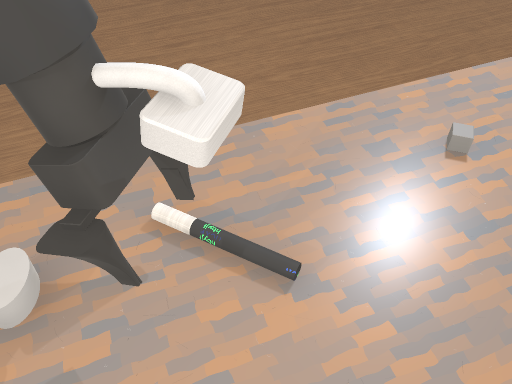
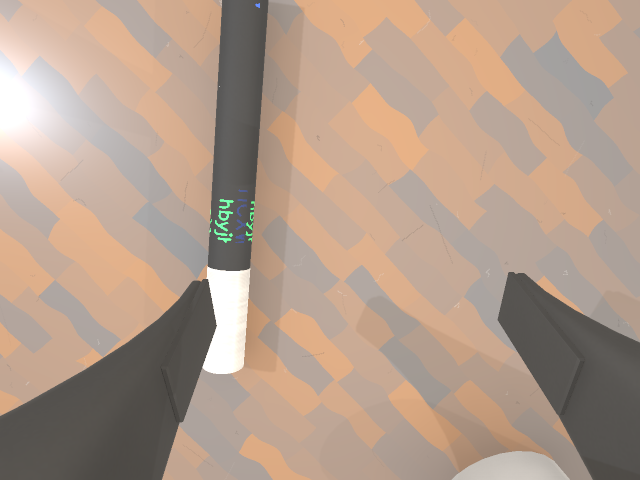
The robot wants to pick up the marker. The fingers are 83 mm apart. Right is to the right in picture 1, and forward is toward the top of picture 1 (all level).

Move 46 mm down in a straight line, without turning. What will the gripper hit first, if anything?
The marker
